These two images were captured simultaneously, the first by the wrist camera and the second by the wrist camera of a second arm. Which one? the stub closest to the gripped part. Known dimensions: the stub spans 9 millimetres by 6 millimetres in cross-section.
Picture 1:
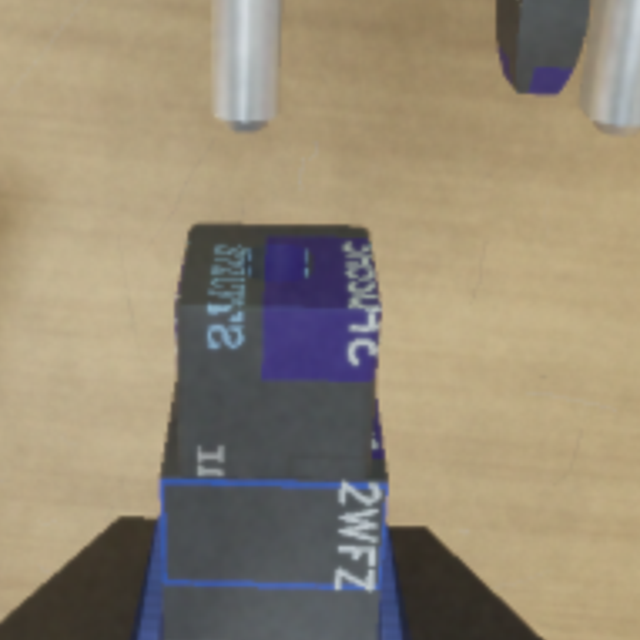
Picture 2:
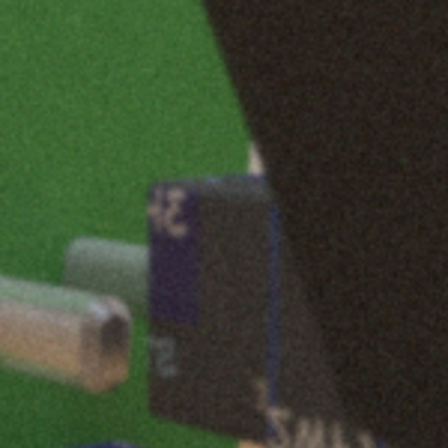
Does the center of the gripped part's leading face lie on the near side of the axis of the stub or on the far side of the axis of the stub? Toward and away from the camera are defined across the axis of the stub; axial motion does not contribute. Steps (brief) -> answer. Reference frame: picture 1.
Picture 1: leading end at [278, 262], stub at [244, 122]
Picture 2: leading end at [221, 291], stub at [114, 347]
Let g be the gap along the axis, d the offset away from picture 1's camera, and s the offset to the right in picture 1
s ≈ 3.4 mm
In picture 1 it looks 12.2 mm out along the axis: 0.96 g - 0.27 d = 12.2
In picture 2 it looks -6.9 mm across the axis (down is positive): 0.96 d - 0.28 s = -6.9
Solving: g = 11.0 mm, d = -6.2 mm
=> near side

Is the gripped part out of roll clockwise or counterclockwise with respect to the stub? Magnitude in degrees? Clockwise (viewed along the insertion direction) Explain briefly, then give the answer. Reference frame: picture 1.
Across its leading end, its midline runs from [181, 260] to [375, 264]
Matched to the stub, that would run from [181, 262] to [375, 262]
So it's rolled about 2° counterclockwise
=> 2 degrees counterclockwise

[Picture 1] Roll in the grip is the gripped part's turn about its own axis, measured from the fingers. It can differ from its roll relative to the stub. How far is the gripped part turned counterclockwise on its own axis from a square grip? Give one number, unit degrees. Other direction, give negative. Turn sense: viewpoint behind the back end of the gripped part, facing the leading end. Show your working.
Across its leading end, its midline runs from [181, 260] to [375, 264]
Square in the fingers, that would run from [181, 260] to [375, 264]
So it's rolled about 0°
=> 0
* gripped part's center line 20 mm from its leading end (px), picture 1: [273, 453]
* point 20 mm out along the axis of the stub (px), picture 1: [241, 325]
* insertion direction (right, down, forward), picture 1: [0.01, -0.86, -0.50]
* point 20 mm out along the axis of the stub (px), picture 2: [264, 382]
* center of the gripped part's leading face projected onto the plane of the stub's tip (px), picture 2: [143, 278]
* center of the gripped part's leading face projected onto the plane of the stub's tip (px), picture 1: [282, 143]

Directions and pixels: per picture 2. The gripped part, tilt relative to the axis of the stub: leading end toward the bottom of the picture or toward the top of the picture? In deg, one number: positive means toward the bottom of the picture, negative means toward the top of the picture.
0
